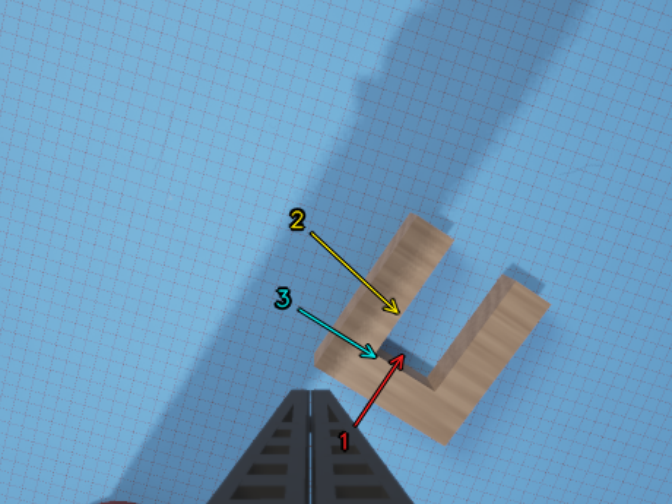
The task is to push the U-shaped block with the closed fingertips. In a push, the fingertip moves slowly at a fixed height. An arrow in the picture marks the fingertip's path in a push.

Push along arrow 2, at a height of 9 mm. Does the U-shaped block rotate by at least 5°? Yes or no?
No
